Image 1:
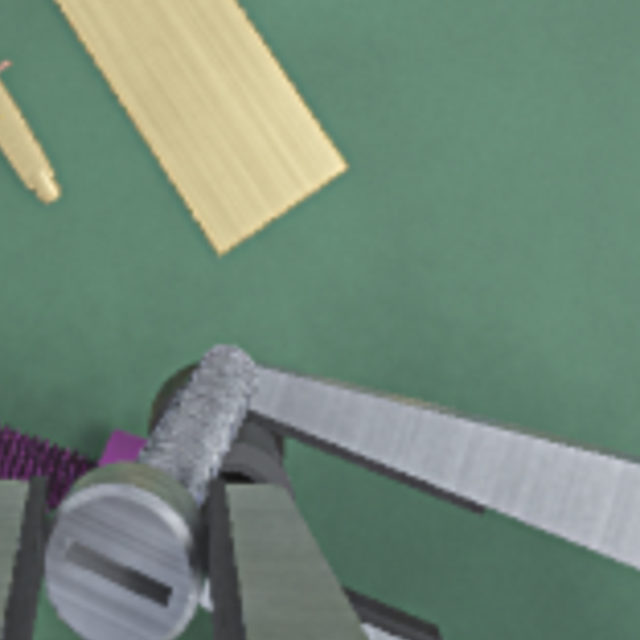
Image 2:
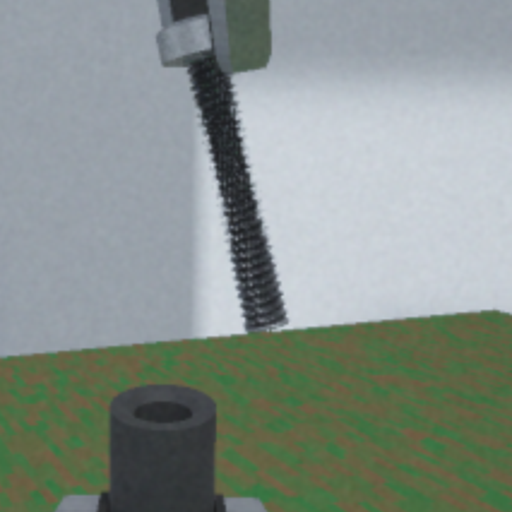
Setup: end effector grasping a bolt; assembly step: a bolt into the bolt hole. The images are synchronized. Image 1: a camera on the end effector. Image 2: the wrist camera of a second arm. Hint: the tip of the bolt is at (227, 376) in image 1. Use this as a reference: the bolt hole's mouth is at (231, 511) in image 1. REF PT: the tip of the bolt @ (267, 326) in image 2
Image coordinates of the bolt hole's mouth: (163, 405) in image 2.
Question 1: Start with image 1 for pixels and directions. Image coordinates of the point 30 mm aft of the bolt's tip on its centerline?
(149, 516)
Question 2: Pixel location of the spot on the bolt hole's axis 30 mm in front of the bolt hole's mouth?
(255, 619)
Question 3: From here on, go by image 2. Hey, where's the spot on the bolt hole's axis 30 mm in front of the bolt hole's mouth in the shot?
(166, 154)
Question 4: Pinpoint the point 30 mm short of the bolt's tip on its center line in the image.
(213, 90)
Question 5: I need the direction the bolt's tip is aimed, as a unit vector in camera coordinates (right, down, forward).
[0.22, 0.97, -0.08]
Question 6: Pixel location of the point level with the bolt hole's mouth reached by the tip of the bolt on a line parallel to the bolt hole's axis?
(265, 388)
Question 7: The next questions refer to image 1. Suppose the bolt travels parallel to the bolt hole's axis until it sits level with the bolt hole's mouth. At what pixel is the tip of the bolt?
(223, 361)
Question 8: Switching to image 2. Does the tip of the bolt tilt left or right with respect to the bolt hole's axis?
right
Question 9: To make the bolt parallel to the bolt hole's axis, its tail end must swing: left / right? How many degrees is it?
right, 14°
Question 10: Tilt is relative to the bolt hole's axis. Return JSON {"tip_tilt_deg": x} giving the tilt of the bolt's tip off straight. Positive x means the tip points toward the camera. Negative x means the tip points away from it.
{"tip_tilt_deg": 10}
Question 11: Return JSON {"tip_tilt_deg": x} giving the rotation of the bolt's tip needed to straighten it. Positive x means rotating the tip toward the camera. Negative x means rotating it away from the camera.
{"tip_tilt_deg": -10}
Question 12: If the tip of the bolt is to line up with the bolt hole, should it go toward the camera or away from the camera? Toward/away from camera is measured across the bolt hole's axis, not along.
toward
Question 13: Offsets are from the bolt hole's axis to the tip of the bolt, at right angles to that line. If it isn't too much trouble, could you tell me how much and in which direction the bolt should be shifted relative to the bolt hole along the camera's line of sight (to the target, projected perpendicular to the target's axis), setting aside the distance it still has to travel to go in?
6 mm toward the camera
